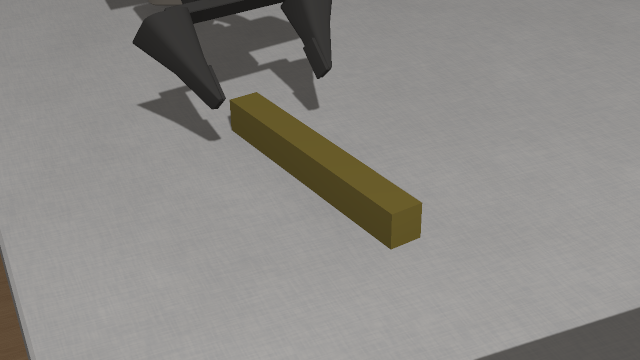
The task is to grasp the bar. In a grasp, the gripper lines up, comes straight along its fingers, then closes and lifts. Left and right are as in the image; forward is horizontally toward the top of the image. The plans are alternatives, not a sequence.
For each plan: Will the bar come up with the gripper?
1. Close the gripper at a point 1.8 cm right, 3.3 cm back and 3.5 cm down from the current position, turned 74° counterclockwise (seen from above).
No
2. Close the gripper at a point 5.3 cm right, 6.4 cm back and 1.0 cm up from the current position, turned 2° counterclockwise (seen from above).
No
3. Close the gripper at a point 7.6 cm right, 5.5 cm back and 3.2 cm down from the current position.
No
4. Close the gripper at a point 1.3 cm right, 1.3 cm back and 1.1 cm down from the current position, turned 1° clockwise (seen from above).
No
